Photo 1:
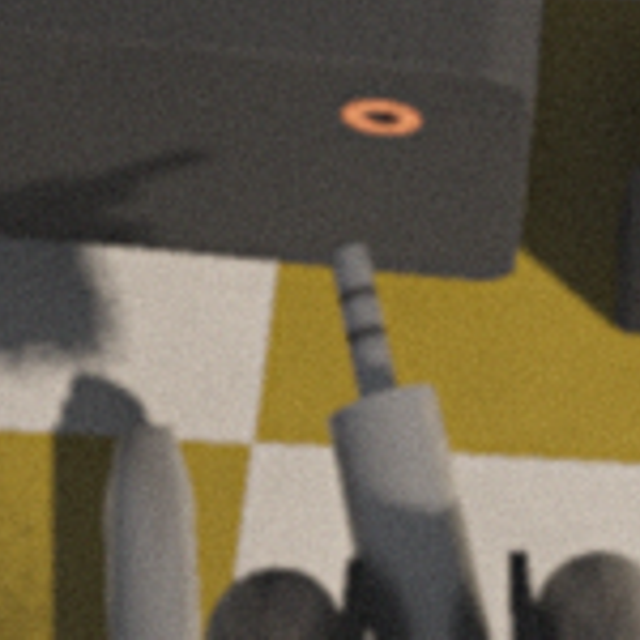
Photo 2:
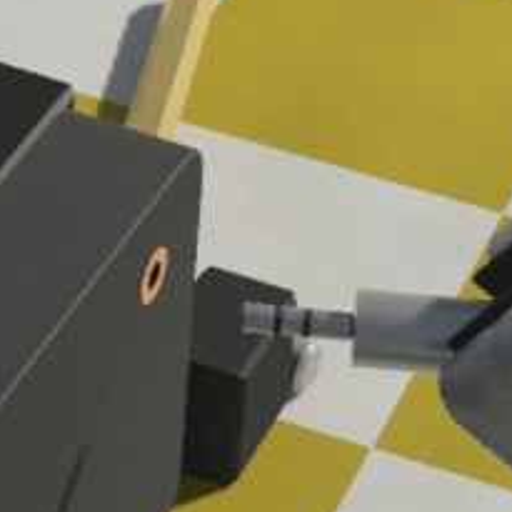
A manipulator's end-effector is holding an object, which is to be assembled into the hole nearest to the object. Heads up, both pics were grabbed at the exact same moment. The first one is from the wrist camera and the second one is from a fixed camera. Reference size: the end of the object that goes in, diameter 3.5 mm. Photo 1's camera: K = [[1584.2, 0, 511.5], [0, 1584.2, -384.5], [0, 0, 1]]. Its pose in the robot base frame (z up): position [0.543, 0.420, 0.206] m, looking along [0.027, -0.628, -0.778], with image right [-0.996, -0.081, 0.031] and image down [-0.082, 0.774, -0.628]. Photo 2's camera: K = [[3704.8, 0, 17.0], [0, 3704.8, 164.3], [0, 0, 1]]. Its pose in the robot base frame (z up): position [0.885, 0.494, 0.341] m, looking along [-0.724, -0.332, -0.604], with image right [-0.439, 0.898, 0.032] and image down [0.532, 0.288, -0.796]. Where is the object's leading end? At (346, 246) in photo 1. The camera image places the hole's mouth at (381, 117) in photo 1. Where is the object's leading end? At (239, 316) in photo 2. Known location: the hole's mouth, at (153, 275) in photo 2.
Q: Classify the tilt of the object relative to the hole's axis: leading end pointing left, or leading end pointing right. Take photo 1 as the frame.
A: Left
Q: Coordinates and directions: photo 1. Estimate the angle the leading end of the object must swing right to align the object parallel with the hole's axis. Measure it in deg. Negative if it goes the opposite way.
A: +21
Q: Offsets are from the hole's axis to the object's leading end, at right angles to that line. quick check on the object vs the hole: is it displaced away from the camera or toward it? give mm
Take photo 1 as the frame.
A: away from the camera, 0.7 mm
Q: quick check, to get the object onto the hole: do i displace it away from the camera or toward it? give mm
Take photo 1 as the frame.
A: toward the camera, 0.7 mm
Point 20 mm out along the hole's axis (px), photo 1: (351, 336)
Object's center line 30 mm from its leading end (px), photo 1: (425, 613)
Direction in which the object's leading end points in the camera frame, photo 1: [-0.27, -0.76, 0.59]
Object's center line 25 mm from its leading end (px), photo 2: (445, 335)
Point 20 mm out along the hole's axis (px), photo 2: (304, 324)
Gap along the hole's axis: 12.1 mm
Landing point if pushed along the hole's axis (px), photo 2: (148, 286)
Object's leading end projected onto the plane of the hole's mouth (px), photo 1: (365, 118)
